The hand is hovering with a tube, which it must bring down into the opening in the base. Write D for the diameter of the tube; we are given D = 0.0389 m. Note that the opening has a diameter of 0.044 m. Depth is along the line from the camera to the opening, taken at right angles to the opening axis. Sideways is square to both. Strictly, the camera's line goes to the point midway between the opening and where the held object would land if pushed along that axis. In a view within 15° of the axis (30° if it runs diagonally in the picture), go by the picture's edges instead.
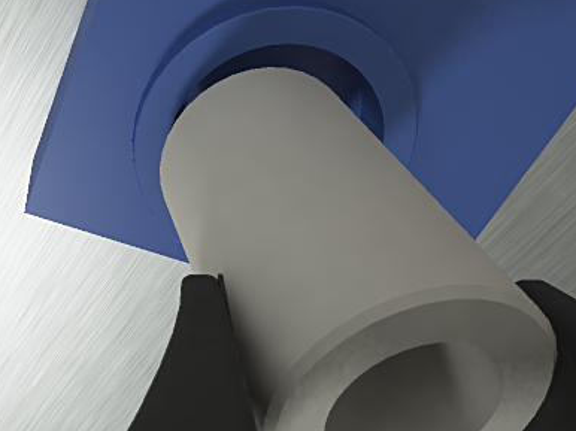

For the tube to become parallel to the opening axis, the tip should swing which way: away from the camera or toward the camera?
away
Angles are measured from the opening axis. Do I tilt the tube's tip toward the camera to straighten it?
No.
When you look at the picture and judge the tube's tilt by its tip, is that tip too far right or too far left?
The tip is too far left.
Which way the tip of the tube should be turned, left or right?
It should be turned to the right.
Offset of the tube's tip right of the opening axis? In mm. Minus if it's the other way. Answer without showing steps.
-4.2
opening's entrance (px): (275, 151)
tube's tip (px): (256, 163)
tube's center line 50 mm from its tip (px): (356, 322)
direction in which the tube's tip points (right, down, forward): [-0.17, -0.59, 0.79]
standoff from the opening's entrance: 4.6 mm
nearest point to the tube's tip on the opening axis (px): (279, 162)
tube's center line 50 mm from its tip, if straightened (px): (313, 319)
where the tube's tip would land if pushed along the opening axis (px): (252, 152)
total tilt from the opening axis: 8 degrees
